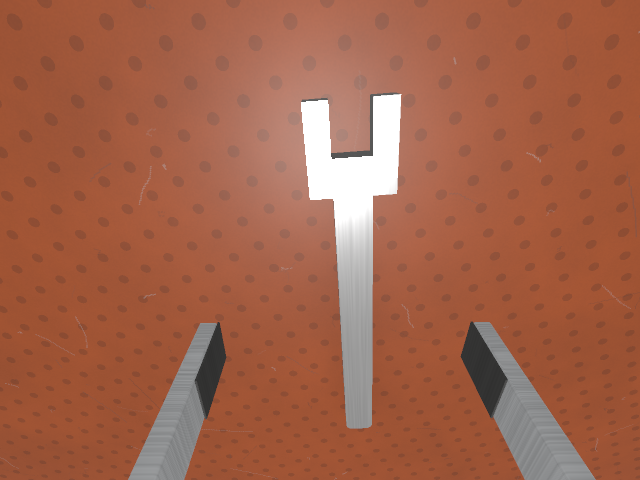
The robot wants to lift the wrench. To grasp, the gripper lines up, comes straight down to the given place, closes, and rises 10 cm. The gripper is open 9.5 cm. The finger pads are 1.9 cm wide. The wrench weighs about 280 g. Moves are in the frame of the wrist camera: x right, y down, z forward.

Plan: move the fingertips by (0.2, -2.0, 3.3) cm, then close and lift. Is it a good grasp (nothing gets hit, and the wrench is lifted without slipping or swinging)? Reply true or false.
true
